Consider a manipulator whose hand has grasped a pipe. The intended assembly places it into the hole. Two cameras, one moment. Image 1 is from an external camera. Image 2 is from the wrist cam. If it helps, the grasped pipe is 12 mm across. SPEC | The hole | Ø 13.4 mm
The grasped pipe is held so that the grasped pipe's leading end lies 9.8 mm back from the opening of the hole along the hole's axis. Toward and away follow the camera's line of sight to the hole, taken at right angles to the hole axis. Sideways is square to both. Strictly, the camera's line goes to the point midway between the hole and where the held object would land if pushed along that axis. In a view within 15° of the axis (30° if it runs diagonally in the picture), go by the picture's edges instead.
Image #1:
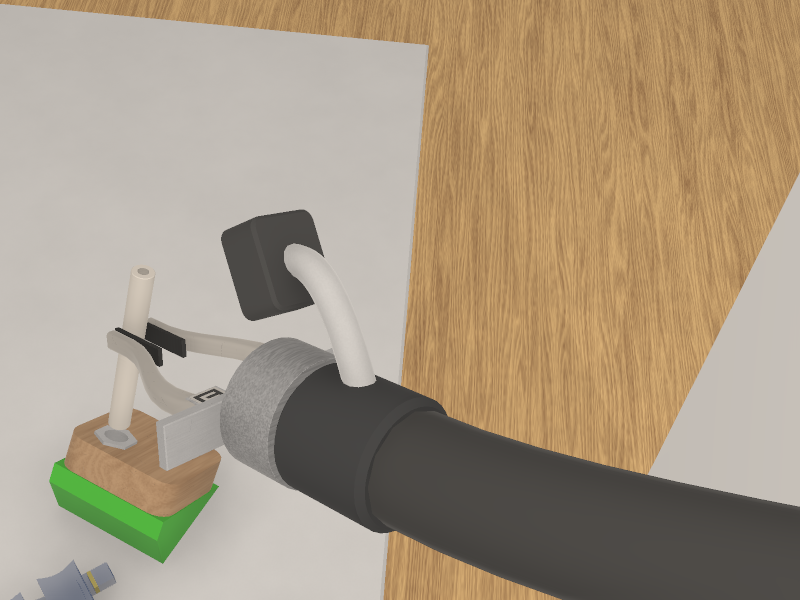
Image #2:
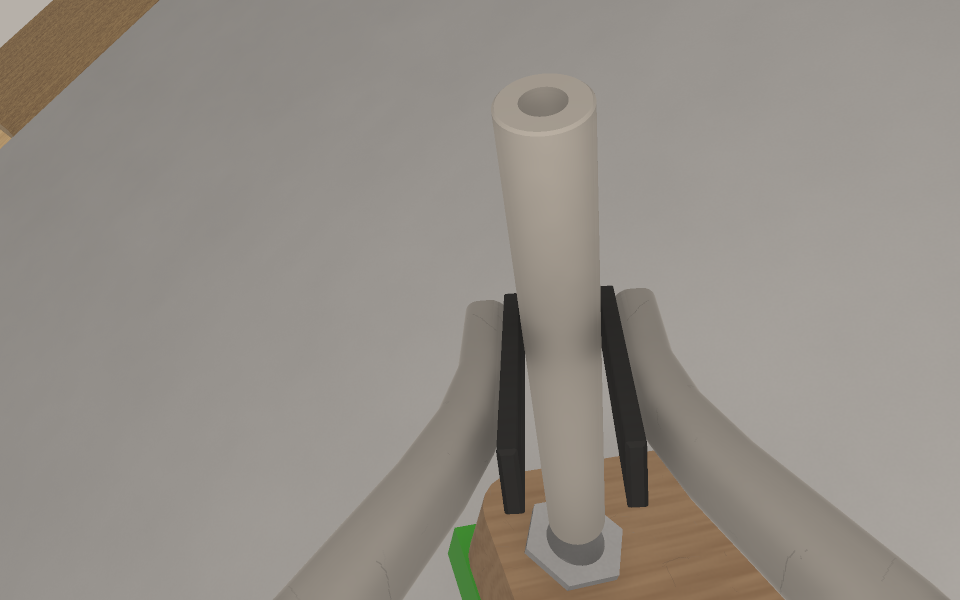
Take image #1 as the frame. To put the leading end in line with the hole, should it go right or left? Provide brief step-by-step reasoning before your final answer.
Leading end at [119, 422], hole at [116, 435]
Gap along the axis ≈ 9.8 mm
Pushed straight in, it lands at [114, 437]
Its miss has a component of 1.2 px left
Scale that way ≈ 1.84 px/mm
Offset = 1.2 / 1.84 = 0.7 mm
So: Right

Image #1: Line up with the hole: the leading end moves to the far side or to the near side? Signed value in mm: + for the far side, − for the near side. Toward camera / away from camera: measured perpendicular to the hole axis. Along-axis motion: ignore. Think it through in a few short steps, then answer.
Image #1: leading end at [119, 422], hole at [116, 435]
Image #2: leading end at [576, 517], hole at [575, 538]
Let g be the gap along the axis, d the offset away from image #1's camera, and s the offset to the right in image #1
s ≈ -0.7 mm
In image #1 it looks 7.5 mm out along the axis: 0.89 g + 0.45 d = 7.5
In image #2 it looks 4.0 mm out along the axis: 0.6 g + 0.75 d - 0.27 s = 4.0
Solving: g = 9.8 mm, d = -2.8 mm
So: 2.8

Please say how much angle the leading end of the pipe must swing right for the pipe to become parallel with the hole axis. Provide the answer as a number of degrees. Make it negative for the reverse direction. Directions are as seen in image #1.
-6

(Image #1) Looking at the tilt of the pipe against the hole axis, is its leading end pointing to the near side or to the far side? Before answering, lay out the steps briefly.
If it were straight, the pipe would be seen about 64° from end-on
It's seen about 46° from end-on
Its rear end leans 64 - 46 = 18° to the near side, so its leading end points to the far side
So: Far side

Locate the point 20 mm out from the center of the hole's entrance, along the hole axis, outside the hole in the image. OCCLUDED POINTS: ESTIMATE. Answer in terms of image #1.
[126, 404]

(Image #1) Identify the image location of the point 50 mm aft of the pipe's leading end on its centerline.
[130, 354]

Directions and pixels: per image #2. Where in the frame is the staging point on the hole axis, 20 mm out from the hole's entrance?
[599, 483]

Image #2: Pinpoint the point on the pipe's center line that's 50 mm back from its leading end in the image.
[565, 382]

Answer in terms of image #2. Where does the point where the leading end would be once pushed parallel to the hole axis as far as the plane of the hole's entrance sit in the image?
[565, 543]
